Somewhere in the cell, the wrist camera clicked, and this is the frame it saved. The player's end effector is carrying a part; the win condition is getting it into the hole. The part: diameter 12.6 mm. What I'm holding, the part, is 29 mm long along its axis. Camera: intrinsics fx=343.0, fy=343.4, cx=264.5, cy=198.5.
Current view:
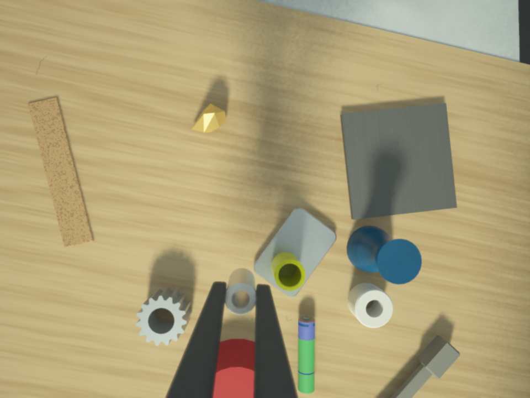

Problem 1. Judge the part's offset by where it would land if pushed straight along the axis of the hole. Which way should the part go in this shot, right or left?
It should go right.

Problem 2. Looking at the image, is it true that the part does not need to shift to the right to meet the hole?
No

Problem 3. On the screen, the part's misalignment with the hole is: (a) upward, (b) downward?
(a) upward

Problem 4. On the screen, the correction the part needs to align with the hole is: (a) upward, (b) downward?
(b) downward

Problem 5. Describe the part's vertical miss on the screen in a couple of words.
Too far up
